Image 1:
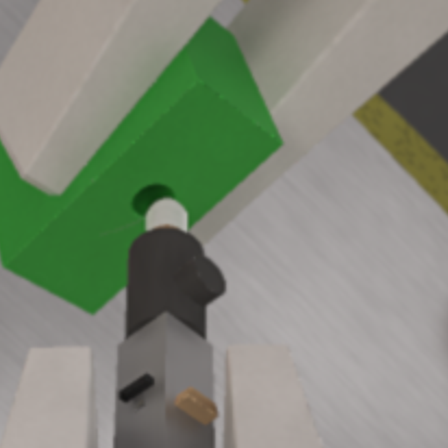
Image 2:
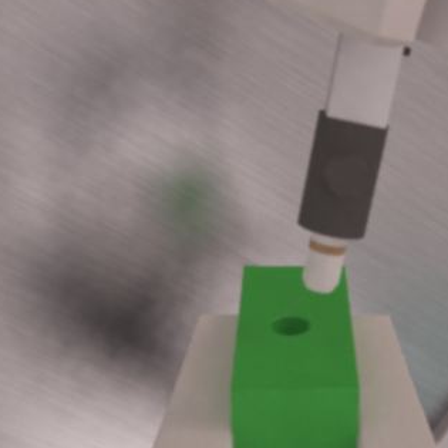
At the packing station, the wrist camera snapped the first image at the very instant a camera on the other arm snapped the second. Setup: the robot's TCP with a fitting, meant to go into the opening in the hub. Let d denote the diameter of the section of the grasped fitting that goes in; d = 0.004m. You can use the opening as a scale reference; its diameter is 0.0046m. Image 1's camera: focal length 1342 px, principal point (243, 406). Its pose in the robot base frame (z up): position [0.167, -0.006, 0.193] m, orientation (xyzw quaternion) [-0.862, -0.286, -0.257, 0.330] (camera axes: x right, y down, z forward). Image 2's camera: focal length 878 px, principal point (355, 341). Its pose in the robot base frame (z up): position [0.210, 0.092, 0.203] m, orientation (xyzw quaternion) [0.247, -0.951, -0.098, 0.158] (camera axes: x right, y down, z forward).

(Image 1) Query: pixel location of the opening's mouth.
(153, 202)

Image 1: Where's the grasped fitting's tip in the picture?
(167, 210)

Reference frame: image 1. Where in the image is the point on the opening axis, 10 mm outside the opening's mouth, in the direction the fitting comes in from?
(176, 266)

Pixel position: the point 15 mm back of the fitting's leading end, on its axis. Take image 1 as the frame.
(165, 315)

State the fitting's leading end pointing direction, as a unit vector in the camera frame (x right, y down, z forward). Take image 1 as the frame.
[-0.03, -0.75, 0.66]

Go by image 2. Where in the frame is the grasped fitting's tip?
(318, 287)

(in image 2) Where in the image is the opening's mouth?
(290, 324)

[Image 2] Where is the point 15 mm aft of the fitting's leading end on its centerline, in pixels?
(346, 154)

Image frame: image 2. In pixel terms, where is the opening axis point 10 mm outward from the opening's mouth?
(290, 247)

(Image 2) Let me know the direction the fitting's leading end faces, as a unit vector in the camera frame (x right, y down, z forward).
[-0.21, 0.91, 0.35]

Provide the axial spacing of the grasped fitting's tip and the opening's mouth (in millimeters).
6

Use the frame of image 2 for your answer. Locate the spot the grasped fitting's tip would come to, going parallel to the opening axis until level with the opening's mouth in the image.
(317, 337)

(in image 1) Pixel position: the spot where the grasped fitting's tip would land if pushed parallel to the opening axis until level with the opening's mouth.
(152, 169)

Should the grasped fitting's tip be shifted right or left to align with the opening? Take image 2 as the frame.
Left

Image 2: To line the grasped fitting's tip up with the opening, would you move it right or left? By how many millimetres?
3 mm left

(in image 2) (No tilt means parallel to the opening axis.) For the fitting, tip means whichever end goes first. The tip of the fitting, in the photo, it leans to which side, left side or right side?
left

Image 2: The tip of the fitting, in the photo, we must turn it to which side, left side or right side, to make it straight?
right

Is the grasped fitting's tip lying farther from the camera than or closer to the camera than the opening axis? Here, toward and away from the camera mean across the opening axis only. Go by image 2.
Closer

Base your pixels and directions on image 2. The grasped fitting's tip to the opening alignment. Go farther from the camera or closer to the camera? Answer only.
Farther

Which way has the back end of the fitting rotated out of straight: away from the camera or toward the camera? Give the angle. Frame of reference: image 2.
Away from the camera, 9°

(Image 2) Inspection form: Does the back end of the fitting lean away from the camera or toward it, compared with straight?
The back end leans 9° away from the camera.
